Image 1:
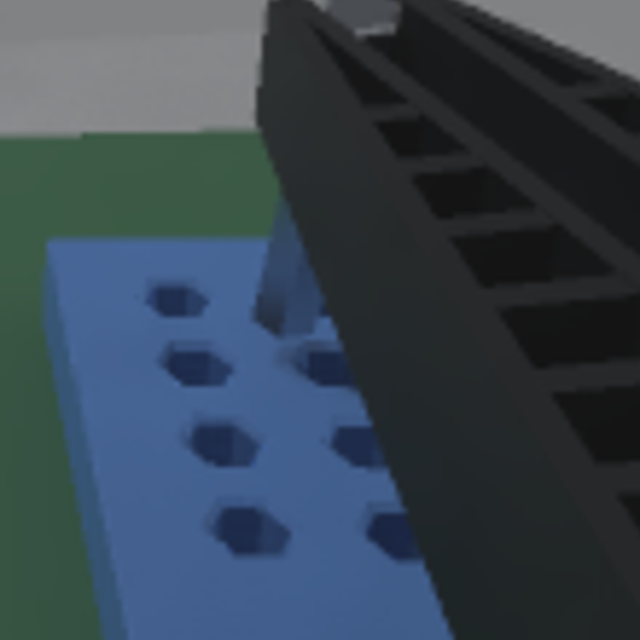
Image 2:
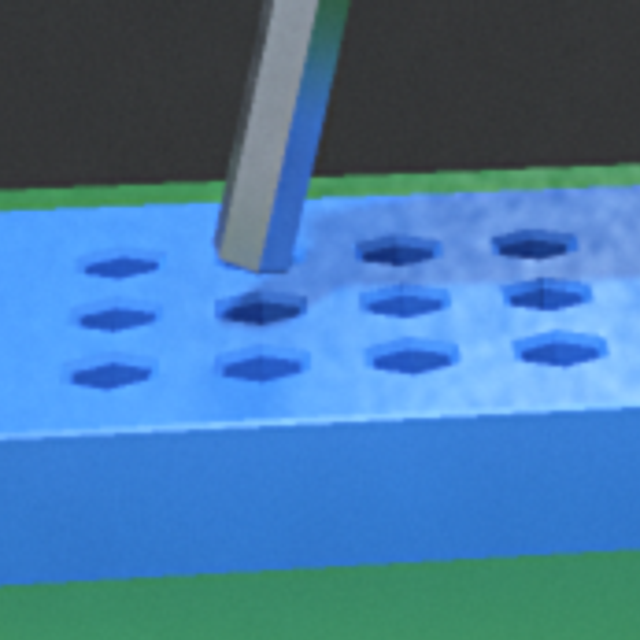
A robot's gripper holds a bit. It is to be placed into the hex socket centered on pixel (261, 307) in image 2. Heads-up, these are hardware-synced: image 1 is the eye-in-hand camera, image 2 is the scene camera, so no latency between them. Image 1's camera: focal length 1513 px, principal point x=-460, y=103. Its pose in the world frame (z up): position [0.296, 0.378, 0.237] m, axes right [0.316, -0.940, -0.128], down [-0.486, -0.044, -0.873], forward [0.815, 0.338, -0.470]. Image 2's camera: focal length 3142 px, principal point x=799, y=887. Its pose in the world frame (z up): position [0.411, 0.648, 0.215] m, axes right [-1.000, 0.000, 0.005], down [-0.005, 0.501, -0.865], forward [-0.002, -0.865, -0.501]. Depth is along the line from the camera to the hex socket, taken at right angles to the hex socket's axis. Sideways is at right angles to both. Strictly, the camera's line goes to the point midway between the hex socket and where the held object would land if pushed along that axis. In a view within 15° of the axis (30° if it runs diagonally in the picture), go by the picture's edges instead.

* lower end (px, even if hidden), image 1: x=284, y=316
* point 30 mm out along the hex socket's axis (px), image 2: x=235, y=4
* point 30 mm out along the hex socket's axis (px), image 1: x=365, y=158
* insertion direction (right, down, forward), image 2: [-0.01, 0.87, 0.50]
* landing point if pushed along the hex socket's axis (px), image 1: x=278, y=360
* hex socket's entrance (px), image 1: x=334, y=363
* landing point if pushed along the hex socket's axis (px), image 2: x=255, y=328
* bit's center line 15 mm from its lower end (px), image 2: x=282, y=113
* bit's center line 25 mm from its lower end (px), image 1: x=317, y=183
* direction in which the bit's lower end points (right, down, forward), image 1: [0.19, 0.70, 0.69]
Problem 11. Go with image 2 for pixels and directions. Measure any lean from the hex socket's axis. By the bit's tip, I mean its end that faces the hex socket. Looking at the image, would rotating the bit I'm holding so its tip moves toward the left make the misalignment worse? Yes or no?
Yes
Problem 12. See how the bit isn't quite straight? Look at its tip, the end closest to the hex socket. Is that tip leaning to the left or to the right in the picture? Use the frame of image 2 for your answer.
Left
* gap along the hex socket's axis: 6.9 mm
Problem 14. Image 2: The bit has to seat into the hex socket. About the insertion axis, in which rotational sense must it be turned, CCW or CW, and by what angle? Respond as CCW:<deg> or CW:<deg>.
CW:10
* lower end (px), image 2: x=249, y=261
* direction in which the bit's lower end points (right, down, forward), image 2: [-0.29, 0.84, 0.46]
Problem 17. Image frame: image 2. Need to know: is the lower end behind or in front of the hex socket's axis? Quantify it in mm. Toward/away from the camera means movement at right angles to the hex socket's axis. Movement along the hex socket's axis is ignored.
6.2 mm in front
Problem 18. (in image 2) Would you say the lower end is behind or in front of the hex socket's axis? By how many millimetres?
6.2 mm in front
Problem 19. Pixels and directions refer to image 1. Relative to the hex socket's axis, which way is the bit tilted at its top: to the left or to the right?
right
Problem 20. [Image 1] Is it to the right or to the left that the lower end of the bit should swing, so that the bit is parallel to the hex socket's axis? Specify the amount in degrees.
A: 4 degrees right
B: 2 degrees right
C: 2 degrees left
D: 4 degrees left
A
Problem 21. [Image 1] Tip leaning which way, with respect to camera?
Away from the camera.
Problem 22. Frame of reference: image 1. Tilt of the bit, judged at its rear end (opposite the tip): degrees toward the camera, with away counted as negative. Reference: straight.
16°
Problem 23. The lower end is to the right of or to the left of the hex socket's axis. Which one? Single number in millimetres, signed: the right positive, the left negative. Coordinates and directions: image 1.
-6.1
